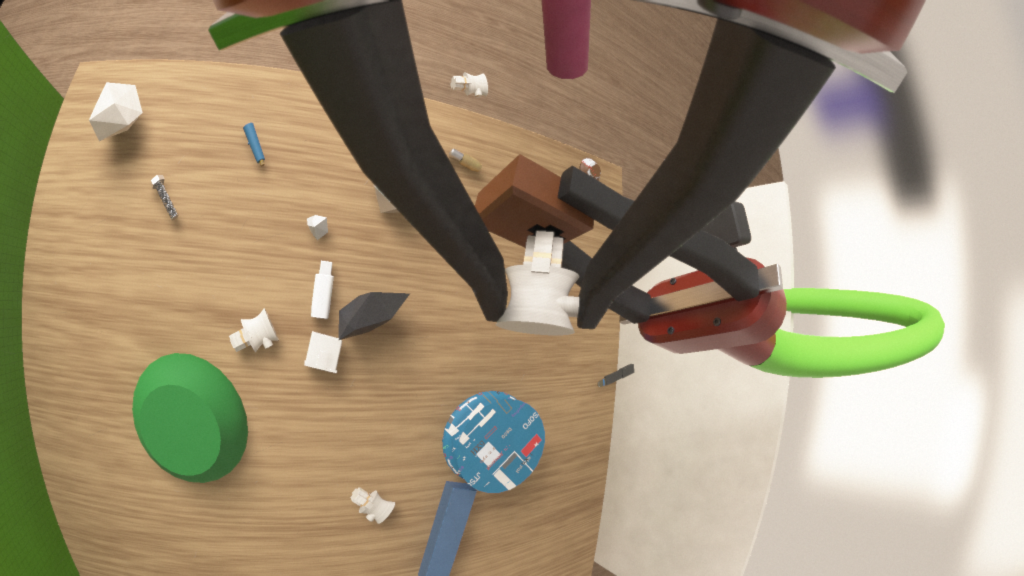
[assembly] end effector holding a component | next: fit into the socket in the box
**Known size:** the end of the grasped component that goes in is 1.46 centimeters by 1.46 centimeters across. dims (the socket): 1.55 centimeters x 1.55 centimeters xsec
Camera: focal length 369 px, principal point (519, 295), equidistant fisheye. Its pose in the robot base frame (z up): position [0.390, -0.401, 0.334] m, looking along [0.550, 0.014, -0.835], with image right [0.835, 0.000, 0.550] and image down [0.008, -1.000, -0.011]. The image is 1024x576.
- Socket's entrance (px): (546, 234)
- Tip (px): (545, 241)
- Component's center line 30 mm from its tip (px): (537, 307)
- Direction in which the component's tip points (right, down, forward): [0.14, -0.91, 0.40]
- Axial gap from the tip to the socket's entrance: 3.3 mm
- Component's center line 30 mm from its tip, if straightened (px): (534, 308)
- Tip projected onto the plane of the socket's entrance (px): (546, 234)

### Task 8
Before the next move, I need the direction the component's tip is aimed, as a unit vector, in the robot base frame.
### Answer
[0.32, 0.91, -0.25]

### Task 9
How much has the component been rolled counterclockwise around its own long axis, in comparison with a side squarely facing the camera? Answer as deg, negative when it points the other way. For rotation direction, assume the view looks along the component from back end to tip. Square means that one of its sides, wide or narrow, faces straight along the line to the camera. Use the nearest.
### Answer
6

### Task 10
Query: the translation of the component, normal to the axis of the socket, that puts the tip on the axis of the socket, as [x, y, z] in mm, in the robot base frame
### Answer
[0.0, 0.0, -0.2]

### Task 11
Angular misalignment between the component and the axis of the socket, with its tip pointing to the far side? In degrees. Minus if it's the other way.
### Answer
3

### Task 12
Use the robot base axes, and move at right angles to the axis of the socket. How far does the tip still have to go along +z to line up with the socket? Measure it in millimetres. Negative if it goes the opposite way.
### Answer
-0.2

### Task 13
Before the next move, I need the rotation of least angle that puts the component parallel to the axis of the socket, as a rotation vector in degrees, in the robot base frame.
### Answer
[4, -1, 0]
